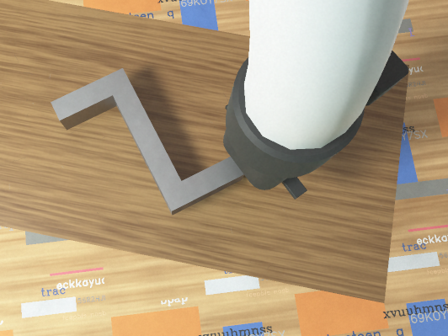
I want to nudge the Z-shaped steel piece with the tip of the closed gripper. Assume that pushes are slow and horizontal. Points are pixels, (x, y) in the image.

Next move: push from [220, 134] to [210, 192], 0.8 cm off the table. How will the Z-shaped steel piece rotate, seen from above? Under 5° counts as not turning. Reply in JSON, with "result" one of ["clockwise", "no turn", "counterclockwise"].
{"result": "clockwise"}
